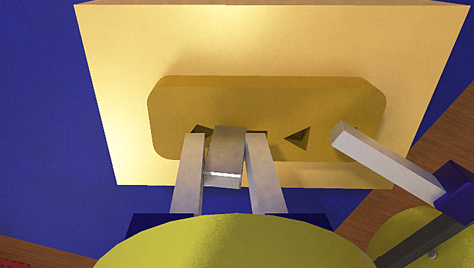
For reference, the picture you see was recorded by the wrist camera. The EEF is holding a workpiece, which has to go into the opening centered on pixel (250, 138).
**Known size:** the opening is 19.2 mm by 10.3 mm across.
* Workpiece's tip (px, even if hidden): [230, 132]
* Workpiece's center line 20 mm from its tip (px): [226, 154]
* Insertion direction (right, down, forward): [0.03, -0.53, 0.85]
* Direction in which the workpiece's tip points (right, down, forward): [0.15, -0.62, 0.77]
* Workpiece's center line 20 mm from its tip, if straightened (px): [231, 150]

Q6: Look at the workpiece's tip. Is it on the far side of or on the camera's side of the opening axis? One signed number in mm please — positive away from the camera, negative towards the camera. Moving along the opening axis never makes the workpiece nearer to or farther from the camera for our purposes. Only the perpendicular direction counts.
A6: -7.3

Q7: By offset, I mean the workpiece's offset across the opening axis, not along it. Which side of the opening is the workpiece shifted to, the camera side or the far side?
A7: The camera side, 7.3 mm.

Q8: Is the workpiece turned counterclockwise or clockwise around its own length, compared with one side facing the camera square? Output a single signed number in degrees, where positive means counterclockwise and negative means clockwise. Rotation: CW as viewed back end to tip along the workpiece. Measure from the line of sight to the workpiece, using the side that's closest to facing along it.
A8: 8

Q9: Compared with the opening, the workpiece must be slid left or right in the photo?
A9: Right

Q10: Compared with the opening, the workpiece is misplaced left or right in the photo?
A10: Left

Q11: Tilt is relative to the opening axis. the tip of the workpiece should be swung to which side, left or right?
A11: left

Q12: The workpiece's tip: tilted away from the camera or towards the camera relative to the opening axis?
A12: Towards

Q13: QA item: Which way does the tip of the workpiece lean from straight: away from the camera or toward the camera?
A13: The tip leans 6° toward the camera.
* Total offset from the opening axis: 13.5 mm
